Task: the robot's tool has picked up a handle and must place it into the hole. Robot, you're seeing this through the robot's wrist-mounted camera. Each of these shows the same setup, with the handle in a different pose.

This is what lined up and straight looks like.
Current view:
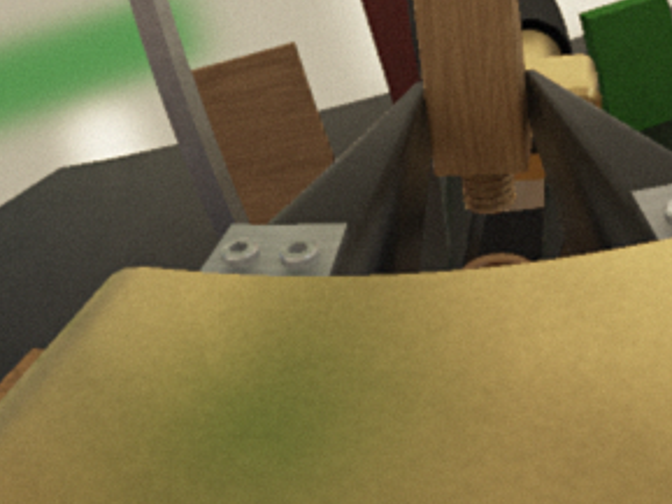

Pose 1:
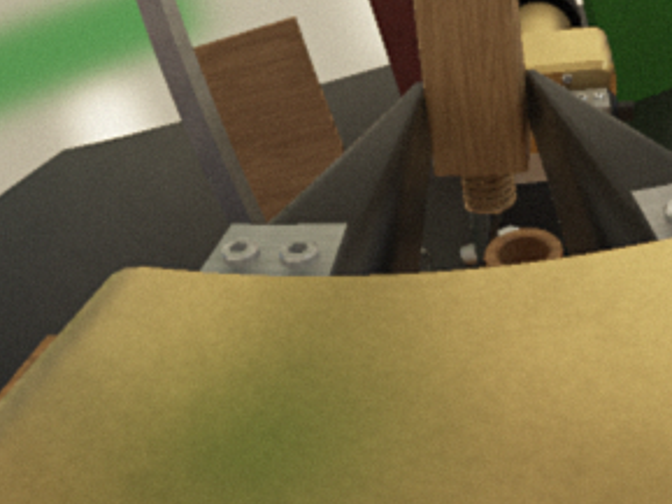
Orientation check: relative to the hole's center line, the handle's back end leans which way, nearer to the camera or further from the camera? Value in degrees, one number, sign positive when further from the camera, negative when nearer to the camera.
3.1
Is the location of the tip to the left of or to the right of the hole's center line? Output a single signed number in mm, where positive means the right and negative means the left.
-8.8
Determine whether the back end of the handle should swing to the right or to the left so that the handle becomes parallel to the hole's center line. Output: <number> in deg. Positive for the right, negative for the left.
-0.7

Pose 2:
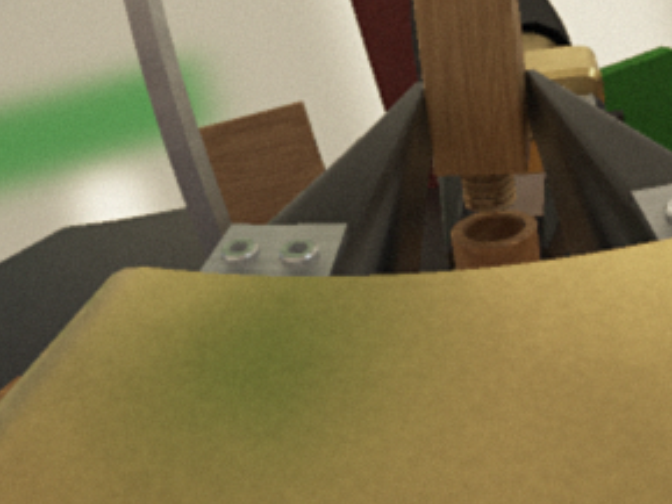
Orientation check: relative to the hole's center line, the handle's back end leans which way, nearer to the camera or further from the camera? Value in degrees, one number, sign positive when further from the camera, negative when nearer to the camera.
-7.3
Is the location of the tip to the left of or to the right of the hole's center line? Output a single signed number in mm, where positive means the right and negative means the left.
-0.1
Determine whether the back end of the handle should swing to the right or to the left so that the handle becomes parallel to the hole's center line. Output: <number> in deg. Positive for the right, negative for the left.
-1.1

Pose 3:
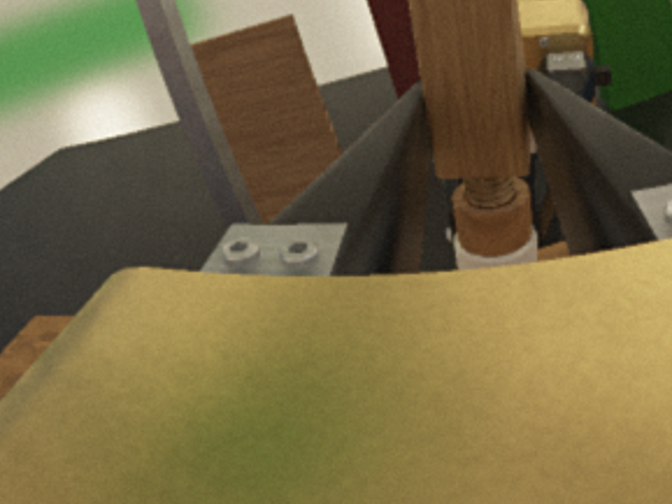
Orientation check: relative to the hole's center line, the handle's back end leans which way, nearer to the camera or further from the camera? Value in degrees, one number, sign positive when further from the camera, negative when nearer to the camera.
-7.8
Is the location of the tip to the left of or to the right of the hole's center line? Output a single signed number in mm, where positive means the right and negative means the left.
0.2
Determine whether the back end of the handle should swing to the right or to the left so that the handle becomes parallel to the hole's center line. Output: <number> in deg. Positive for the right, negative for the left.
0.8

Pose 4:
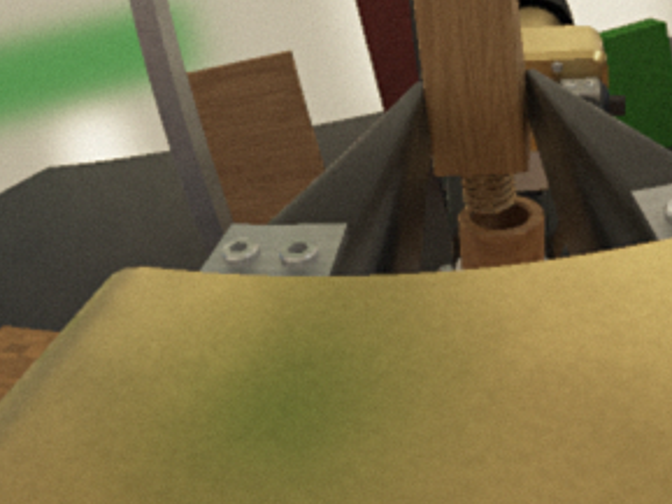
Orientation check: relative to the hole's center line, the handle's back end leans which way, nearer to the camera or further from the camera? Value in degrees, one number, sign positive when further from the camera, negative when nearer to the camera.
-2.8
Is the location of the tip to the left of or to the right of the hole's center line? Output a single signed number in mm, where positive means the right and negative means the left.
-3.1
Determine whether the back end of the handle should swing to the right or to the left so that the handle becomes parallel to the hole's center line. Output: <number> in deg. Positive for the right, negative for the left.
2.6

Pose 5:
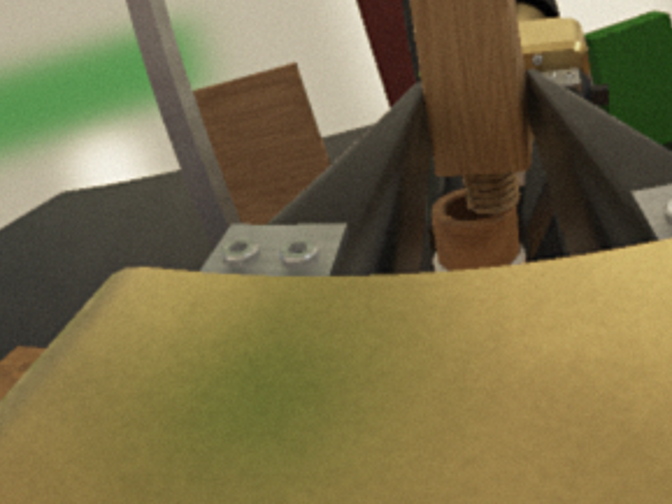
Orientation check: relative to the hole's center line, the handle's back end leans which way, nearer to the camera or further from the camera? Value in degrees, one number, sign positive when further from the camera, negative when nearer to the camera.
-1.4
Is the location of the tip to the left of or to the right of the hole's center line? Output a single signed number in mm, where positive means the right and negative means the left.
6.1
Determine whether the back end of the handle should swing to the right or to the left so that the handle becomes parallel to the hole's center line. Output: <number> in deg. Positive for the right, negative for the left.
1.2

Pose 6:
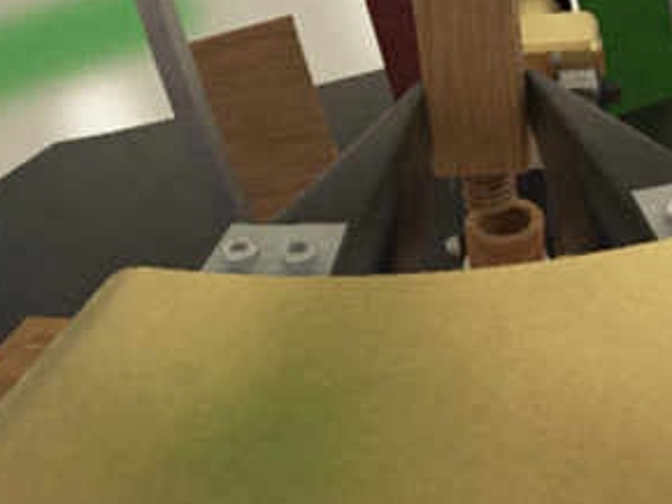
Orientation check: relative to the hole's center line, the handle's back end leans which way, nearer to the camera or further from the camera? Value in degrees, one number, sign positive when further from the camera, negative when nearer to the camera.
1.7
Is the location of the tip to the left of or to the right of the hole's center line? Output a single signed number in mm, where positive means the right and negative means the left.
-3.8
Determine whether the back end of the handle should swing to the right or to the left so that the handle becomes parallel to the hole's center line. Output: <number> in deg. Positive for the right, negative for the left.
1.2

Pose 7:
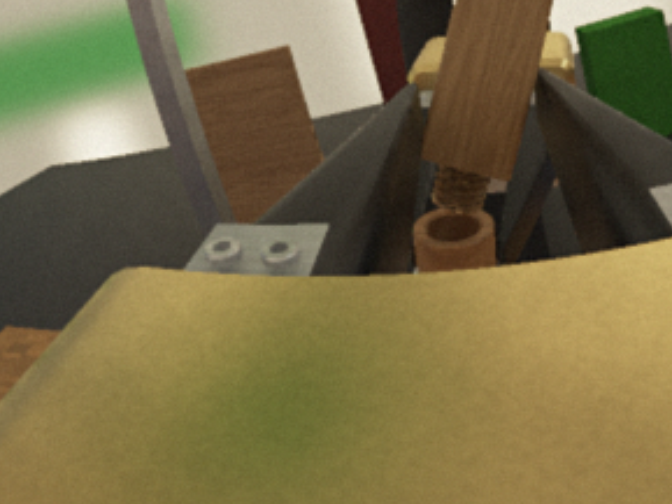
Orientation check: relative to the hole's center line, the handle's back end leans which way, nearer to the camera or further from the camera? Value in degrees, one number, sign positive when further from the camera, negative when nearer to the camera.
0.9
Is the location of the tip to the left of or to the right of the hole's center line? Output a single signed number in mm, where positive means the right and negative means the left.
1.7
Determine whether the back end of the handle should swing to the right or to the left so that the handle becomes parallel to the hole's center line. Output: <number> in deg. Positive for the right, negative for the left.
-17.4
